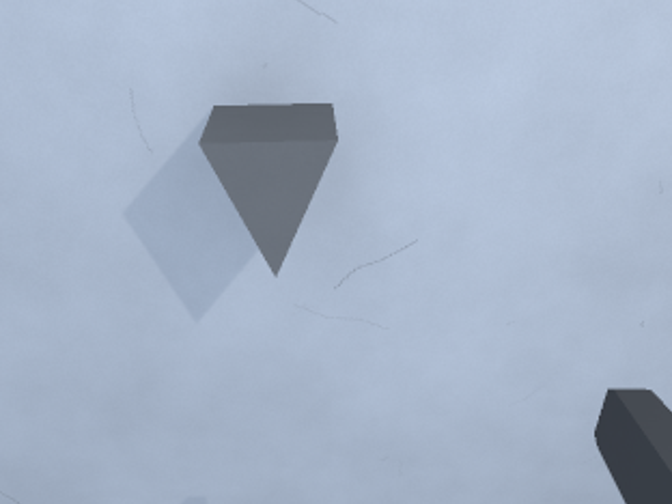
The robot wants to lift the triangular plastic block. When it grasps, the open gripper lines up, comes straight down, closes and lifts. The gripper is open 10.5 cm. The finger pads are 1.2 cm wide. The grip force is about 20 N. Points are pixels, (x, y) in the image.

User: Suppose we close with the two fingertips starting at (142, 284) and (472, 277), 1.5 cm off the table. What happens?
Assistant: The fingers miss it, and close on air.
